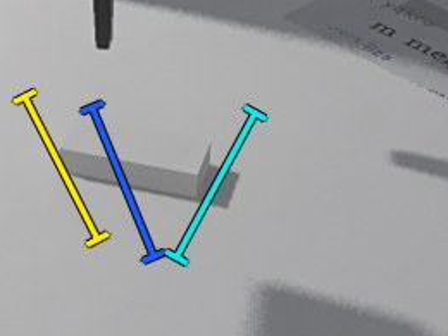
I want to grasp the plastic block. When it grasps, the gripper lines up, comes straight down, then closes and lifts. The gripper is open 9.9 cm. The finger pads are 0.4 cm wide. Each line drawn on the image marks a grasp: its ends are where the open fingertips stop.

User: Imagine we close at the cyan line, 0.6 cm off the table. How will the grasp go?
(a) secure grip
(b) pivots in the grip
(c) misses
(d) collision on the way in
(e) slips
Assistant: c
